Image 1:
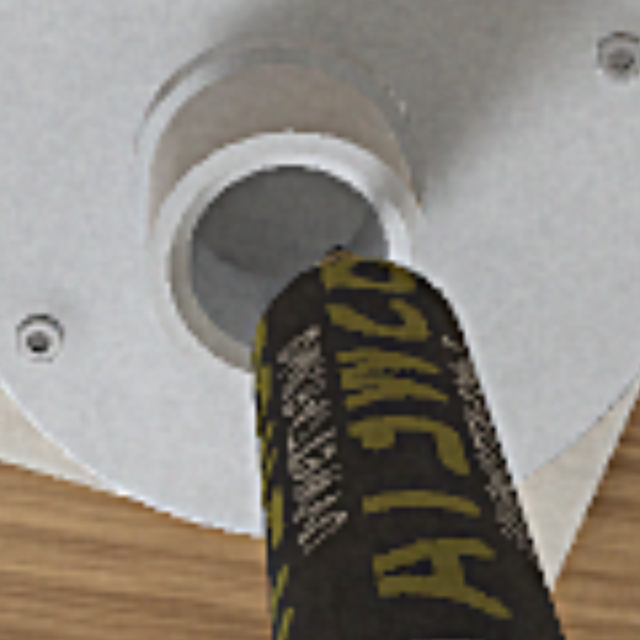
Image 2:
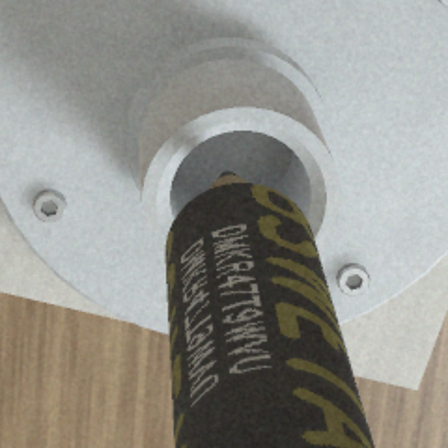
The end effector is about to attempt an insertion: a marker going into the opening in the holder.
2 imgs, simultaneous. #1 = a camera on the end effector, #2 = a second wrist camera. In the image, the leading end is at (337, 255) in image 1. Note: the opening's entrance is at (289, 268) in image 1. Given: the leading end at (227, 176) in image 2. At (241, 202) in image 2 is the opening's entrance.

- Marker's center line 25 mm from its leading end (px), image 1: (357, 354)
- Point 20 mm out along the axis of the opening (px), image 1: (303, 348)
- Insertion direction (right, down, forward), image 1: [0.00, -0.32, 0.95]
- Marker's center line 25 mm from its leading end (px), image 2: (239, 249)
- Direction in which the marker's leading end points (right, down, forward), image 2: [0.01, -0.33, 0.94]
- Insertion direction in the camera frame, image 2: [0.00, -0.32, 0.95]
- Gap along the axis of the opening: 2 mm
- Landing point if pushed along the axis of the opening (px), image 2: (226, 172)
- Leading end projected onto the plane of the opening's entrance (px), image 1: (336, 249)

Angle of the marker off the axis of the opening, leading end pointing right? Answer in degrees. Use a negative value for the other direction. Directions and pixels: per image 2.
1

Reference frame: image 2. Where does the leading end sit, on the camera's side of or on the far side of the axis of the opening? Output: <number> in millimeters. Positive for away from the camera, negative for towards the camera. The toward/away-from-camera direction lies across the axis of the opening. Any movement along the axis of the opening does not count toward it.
-5

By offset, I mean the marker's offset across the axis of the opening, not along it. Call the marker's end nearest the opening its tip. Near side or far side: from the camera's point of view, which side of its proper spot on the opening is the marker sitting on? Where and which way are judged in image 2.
Near side

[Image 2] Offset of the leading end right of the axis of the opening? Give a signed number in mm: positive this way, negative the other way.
-1

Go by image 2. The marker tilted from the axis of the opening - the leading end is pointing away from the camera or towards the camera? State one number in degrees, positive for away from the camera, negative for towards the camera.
-1

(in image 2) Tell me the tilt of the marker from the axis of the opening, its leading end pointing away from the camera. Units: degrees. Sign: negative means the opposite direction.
-1
